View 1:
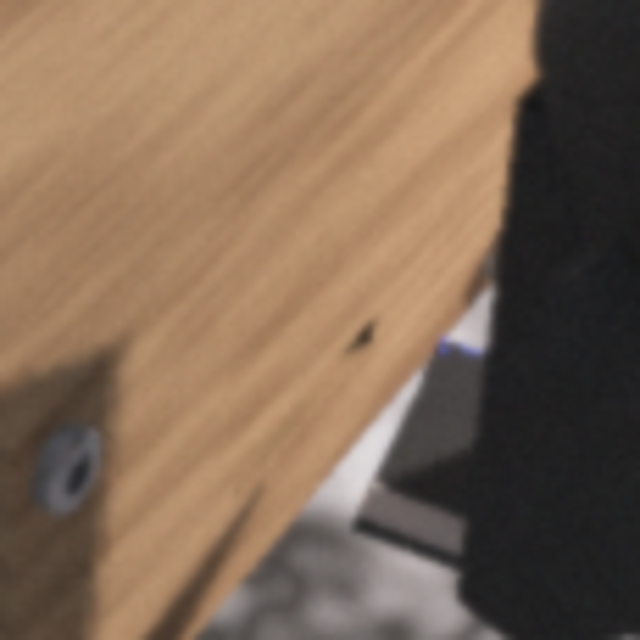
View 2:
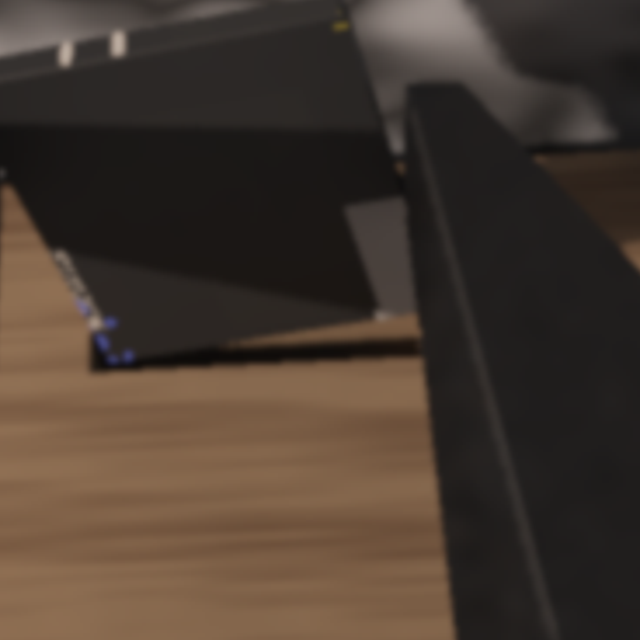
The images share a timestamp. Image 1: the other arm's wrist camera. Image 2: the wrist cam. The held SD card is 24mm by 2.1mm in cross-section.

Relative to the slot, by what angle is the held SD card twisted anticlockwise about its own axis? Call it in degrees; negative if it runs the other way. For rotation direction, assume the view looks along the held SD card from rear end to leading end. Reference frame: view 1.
1

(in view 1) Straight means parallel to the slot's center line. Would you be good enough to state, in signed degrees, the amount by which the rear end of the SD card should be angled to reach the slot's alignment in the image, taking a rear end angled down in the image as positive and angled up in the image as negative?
+3°

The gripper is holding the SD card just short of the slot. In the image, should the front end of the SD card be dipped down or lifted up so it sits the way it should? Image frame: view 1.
up

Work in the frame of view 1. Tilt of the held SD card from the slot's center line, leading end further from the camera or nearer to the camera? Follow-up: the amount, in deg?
nearer, 11°

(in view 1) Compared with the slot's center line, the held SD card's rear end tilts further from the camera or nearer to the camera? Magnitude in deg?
further, 11°

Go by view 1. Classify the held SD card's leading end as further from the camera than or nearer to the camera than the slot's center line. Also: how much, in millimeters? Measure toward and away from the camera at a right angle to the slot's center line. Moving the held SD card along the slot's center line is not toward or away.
nearer, 4 mm
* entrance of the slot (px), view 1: [307, 404]
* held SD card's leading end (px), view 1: [397, 430]
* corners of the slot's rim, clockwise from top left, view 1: [376, 313], [371, 342], [233, 501], [237, 471]
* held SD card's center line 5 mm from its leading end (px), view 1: [449, 450]
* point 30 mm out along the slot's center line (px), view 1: [604, 542]
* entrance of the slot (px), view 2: [253, 344]
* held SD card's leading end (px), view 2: [272, 325]
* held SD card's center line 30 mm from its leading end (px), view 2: [154, 59]
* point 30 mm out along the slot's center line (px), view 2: [224, 129]
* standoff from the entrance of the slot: 10 mm
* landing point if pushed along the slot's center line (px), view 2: [279, 386]
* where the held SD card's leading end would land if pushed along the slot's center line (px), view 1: [301, 386]

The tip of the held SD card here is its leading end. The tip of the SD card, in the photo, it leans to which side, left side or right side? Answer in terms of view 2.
right

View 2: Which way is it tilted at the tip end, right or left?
right
